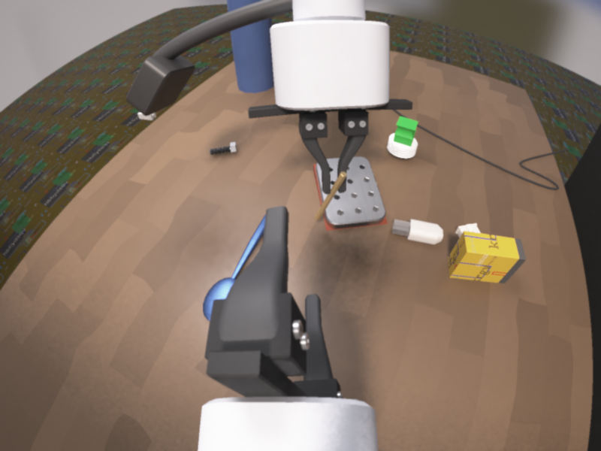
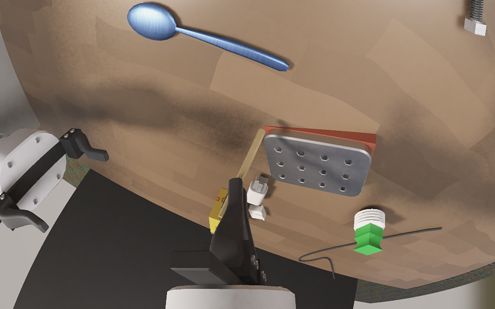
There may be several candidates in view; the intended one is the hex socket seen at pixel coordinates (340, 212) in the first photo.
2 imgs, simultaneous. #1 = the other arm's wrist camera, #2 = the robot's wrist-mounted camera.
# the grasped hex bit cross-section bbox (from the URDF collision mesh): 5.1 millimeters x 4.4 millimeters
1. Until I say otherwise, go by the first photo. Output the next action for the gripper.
Swing the grasped hex bit's rear end 16° to the left, pivoting on its tip. Twist it 20° anticlockwise, as seen from its rear end. Shift the grasped hex bit 20.6 mm to the right and 13.0 mm further from the camera. Then guide it straight in.
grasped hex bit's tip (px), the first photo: [316, 218]
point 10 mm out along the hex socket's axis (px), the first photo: [341, 206]
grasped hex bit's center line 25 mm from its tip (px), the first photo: [325, 203]
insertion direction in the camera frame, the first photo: [0.00, 0.54, 0.84]
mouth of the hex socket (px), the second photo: [278, 149]
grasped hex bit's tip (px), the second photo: [262, 130]
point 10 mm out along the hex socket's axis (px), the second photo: [273, 159]
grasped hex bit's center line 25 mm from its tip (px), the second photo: [248, 161]
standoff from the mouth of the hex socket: 5.1 mm
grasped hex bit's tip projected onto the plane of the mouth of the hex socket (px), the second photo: [265, 125]
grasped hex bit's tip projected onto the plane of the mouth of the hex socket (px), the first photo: [316, 221]
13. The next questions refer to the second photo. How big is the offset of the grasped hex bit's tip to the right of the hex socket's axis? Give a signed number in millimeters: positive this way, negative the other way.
-16.5
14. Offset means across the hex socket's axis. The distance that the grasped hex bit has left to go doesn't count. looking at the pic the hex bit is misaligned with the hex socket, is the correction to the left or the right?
to the right
